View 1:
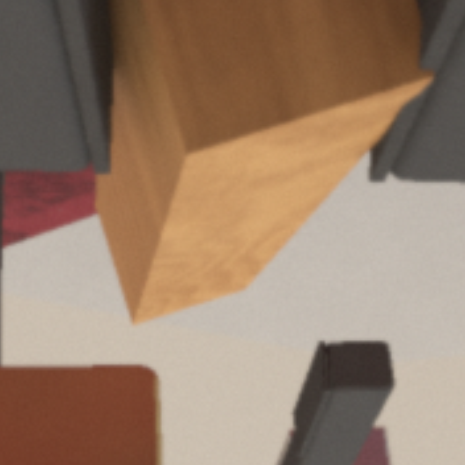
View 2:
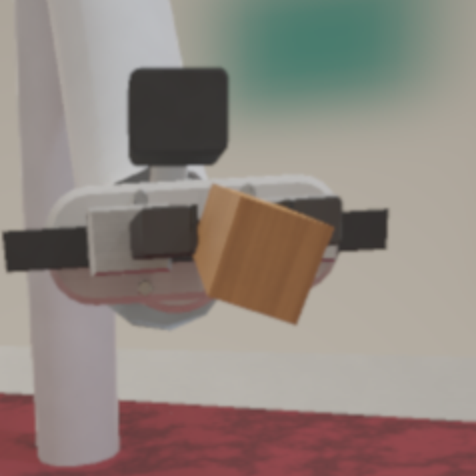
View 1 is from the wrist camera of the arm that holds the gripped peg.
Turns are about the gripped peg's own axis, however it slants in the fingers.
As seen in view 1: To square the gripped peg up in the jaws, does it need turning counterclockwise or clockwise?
clockwise
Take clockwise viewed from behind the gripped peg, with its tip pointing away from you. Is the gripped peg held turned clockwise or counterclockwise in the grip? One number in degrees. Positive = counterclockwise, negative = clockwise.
20
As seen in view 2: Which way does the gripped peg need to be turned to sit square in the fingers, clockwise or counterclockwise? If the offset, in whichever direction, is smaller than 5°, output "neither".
counterclockwise
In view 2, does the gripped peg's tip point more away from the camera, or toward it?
toward
